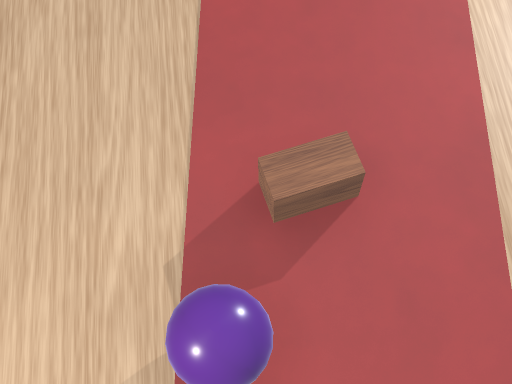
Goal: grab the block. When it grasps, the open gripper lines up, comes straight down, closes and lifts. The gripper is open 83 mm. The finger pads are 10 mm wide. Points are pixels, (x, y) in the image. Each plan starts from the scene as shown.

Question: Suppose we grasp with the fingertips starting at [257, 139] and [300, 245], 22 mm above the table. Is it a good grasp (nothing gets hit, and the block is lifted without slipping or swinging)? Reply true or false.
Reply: true

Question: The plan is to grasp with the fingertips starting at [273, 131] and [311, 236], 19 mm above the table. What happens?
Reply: It's held firmly, and lifts cleanly.

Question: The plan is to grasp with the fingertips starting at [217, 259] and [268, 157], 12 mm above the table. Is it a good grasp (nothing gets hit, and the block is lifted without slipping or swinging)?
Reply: No

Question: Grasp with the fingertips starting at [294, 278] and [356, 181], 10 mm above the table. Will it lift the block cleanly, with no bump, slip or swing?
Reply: No.

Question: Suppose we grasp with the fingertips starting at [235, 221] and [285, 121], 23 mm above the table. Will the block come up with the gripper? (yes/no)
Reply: no

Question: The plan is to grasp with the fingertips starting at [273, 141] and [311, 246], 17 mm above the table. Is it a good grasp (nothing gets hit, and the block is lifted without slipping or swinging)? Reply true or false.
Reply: true
